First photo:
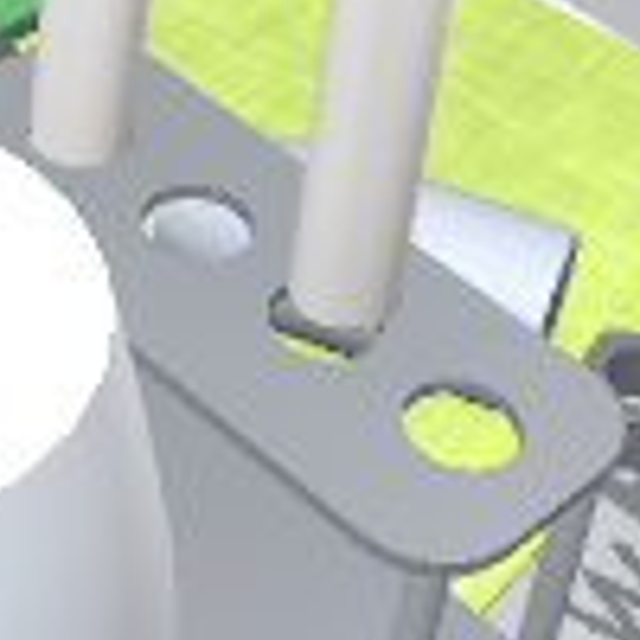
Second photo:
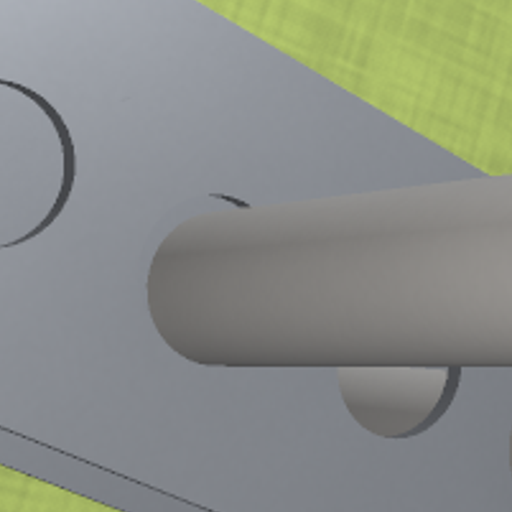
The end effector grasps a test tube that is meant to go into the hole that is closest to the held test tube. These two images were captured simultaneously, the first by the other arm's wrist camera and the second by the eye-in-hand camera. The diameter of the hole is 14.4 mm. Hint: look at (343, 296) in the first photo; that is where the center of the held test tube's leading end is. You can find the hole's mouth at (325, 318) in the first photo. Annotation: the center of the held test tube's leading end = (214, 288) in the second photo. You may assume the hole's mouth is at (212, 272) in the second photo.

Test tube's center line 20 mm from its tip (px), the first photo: (362, 173)
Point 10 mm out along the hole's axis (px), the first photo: (337, 257)
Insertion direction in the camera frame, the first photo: [-0.13, 0.84, 0.53]
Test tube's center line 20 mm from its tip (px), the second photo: (333, 281)
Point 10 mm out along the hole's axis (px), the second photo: (266, 273)
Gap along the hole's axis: 3.1 mm
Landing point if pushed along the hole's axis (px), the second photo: (198, 288)
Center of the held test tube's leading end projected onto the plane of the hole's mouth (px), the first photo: (339, 314)
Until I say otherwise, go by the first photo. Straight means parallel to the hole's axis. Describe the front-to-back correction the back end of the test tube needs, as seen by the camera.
Leaning away from the camera
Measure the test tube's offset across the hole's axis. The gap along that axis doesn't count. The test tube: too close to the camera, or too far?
Too far
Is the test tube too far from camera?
Yes
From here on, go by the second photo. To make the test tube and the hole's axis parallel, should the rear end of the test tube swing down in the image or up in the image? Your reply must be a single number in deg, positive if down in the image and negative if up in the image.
+2
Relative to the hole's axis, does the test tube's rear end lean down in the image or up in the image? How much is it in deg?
2° up
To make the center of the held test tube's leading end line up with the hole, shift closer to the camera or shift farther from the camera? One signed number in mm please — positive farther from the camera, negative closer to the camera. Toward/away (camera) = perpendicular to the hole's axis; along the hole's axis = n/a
+1.4
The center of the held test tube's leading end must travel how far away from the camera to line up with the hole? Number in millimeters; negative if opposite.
+1.4
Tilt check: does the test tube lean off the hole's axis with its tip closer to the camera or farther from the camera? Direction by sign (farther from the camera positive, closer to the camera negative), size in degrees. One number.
-1
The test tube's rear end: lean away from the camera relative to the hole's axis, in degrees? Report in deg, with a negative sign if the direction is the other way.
+1
